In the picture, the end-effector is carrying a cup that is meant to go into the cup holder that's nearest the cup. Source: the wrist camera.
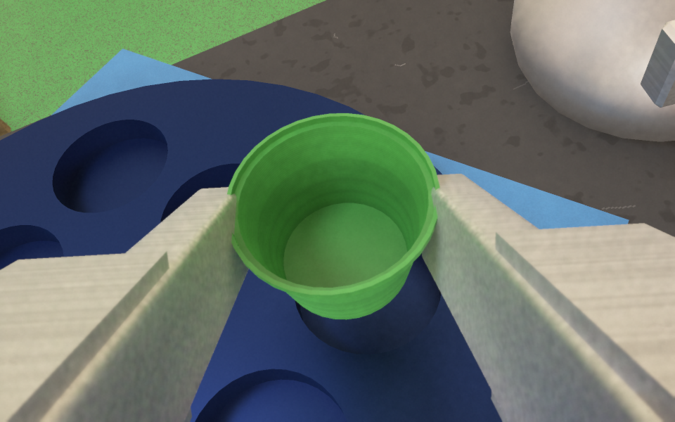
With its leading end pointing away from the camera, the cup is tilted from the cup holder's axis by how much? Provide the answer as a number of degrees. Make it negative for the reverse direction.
1

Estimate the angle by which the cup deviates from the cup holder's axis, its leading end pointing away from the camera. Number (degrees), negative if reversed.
1

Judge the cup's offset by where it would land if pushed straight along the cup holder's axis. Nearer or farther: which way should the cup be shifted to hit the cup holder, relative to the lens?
Farther

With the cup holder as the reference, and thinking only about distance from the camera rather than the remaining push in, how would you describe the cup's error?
Closer to the camera than the target

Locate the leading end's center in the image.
(344, 256)

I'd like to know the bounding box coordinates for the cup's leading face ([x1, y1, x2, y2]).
[281, 202, 410, 319]

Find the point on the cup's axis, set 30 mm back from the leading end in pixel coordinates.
(331, 199)

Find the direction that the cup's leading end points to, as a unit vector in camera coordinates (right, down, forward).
[0.12, 0.53, 0.84]

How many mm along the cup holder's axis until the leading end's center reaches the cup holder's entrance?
29.5 mm

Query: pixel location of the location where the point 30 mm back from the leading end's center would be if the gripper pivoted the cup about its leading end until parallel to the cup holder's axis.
(331, 197)

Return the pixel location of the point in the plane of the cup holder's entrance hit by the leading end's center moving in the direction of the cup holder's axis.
(354, 297)

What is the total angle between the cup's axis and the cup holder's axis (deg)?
1°
